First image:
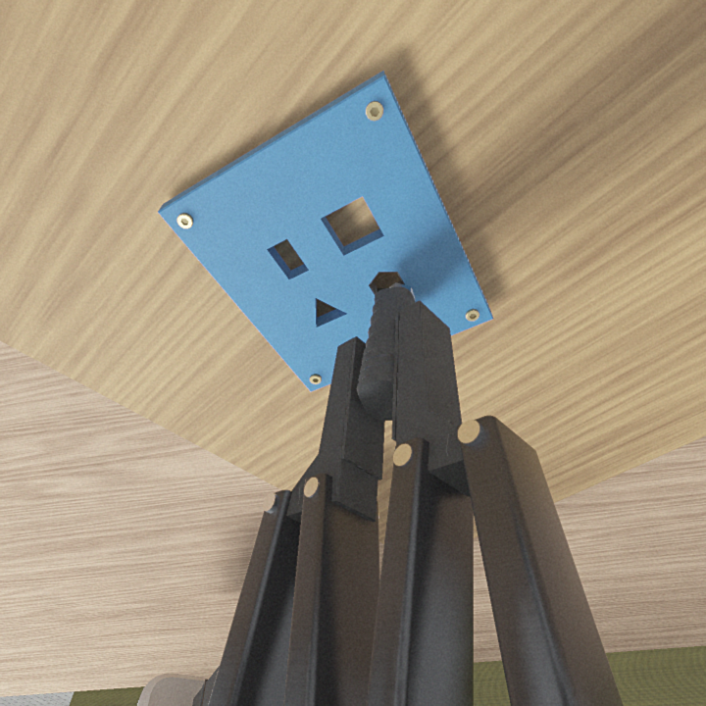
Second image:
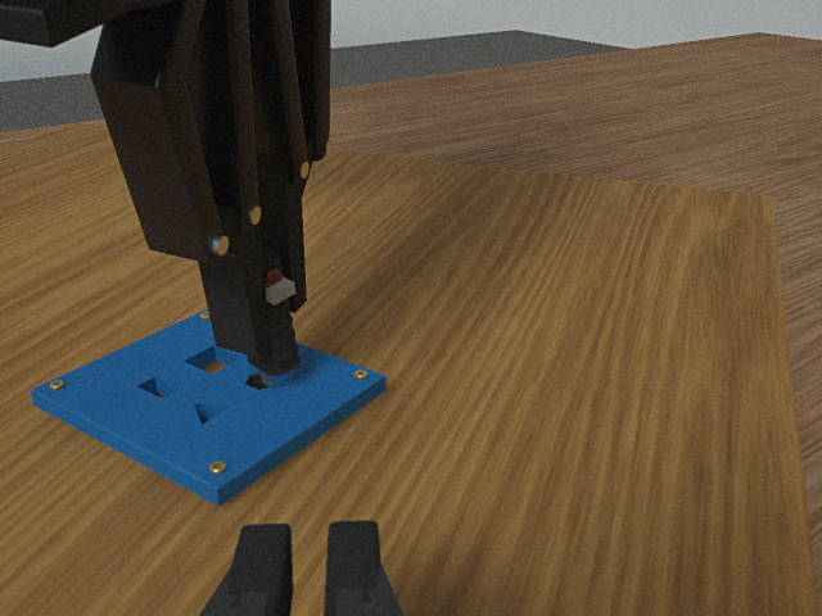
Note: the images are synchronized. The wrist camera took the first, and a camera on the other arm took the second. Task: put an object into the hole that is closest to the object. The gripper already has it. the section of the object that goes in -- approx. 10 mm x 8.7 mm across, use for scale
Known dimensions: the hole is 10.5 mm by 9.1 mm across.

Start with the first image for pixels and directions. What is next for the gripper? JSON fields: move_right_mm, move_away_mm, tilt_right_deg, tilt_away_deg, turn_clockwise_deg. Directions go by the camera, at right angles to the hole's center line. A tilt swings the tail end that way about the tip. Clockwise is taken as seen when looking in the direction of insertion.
{"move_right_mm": -3.5, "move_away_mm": -3.3, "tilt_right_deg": 9, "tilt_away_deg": -3, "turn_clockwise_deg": -9}
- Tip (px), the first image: (399, 294)
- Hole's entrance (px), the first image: (387, 285)
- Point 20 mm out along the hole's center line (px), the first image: (391, 325)
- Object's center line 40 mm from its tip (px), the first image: (386, 392)
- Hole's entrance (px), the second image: (263, 380)
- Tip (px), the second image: (278, 378)
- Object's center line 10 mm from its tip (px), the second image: (272, 352)
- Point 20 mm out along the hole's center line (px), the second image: (258, 321)
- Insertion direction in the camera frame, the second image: [-0.01, 0.90, 0.43]
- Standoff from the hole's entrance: 1 mm
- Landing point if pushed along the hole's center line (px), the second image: (278, 381)
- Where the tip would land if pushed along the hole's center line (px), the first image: (399, 293)
